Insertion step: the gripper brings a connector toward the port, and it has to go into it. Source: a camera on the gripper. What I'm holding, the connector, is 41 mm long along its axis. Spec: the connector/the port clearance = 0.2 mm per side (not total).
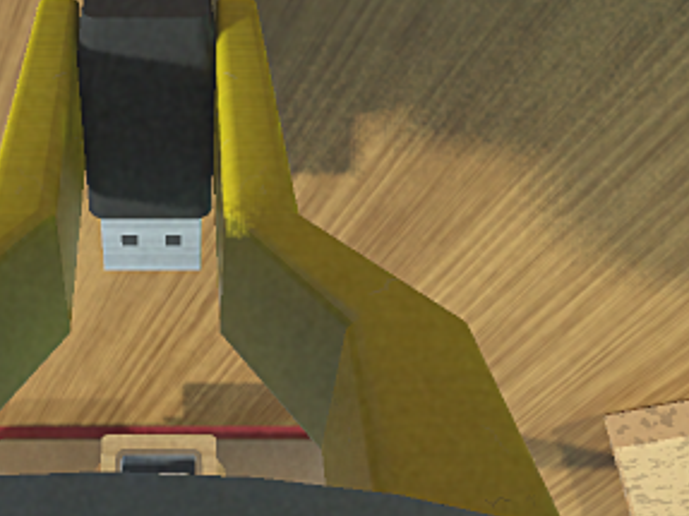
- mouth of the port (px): (158, 469)
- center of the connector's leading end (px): (152, 256)
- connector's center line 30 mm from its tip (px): (148, 73)
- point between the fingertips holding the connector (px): (149, 66)
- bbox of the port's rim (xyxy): [120, 454, 196, 484]
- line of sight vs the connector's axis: 40°
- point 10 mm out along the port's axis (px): (158, 440)
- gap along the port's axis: 58.9 mm
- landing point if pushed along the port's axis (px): (158, 469)
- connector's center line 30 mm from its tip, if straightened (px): (148, 87)
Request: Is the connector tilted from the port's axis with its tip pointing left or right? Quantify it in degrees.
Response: 0°
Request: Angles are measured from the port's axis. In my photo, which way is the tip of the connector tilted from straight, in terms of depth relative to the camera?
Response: Toward the camera
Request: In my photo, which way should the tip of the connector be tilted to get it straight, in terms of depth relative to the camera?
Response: Away from the camera
